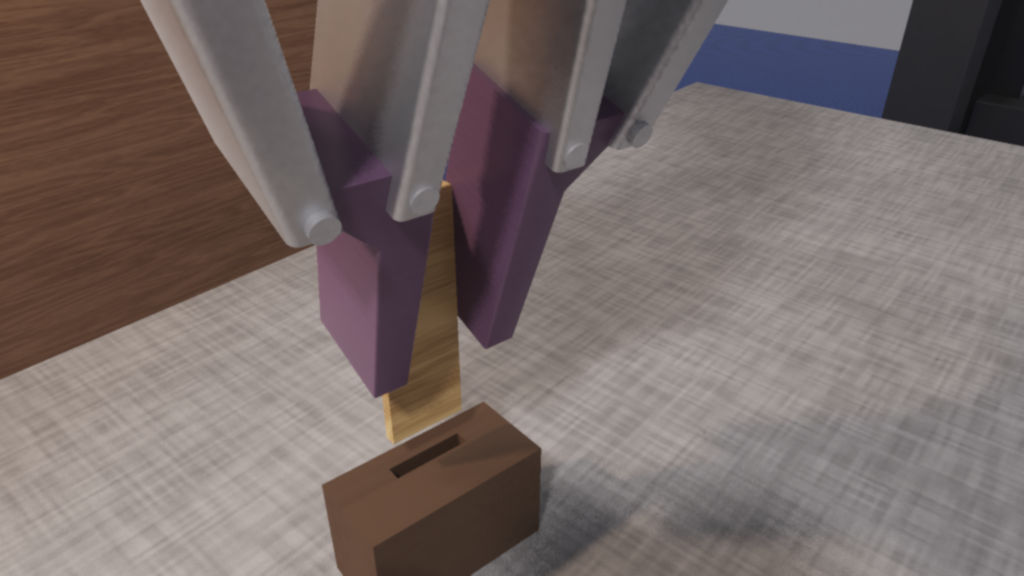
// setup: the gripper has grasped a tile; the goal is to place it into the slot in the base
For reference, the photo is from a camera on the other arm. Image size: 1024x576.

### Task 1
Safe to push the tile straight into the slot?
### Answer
Yes. It's lined up and straight, so slide it straight in.

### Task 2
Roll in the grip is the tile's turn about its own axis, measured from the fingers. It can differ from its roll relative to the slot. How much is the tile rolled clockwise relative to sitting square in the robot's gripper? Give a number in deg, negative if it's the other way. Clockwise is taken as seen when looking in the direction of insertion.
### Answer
-1
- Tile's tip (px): [425, 424]
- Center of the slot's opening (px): [428, 454]
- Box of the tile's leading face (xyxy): [386, 404, 461, 445]
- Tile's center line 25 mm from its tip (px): [417, 331]
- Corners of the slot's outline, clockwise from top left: [389, 469], [457, 433], [466, 441], [397, 478]
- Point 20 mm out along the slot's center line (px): [423, 386]
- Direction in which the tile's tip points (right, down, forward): [0.00, 0.85, 0.53]
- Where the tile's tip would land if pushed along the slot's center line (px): [427, 455]
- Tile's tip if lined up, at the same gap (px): [426, 423]
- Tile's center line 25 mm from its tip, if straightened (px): [417, 331]
